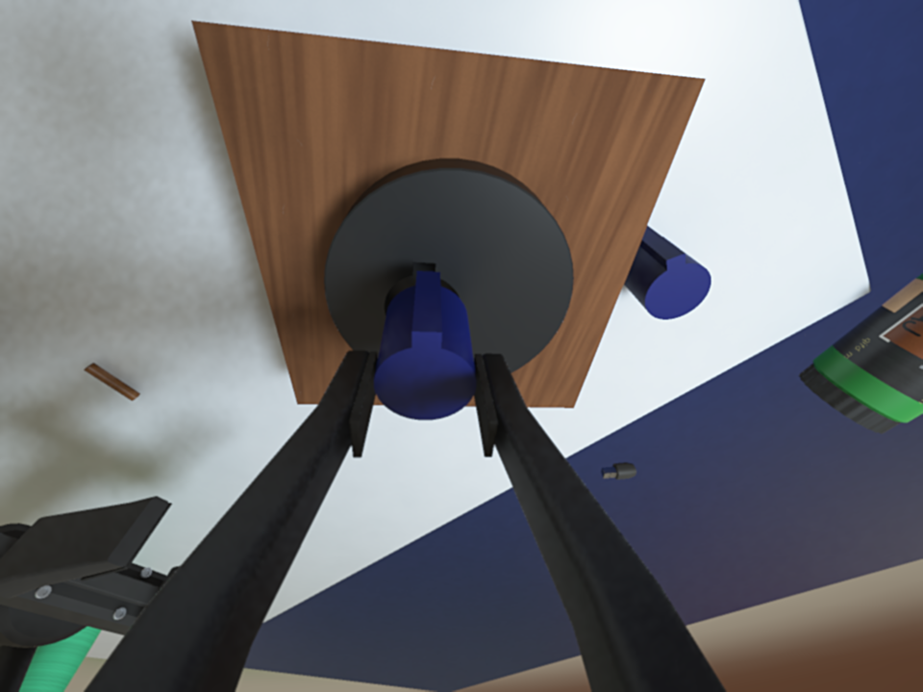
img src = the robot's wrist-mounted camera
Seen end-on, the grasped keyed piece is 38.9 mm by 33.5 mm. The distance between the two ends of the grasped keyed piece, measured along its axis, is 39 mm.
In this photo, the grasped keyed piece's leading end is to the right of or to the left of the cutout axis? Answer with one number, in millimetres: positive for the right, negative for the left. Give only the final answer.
1.9
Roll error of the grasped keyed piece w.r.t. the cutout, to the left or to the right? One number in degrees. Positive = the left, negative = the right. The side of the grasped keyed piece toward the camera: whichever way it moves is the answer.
0.4
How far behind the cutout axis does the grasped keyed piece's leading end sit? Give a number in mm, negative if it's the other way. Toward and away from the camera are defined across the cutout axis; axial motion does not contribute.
-2.1
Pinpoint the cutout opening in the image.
[423, 309]
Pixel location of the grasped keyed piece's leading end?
[427, 320]
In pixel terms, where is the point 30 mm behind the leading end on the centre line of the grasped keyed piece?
[426, 368]
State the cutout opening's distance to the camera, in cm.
16.1 cm
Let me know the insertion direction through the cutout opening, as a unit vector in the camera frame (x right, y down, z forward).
[-0.06, -0.61, 0.79]
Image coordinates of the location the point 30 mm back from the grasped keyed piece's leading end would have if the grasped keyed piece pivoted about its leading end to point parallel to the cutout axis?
[426, 368]
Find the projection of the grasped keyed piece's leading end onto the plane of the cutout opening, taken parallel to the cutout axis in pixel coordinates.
[427, 305]
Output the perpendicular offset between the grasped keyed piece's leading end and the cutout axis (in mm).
2.9 mm
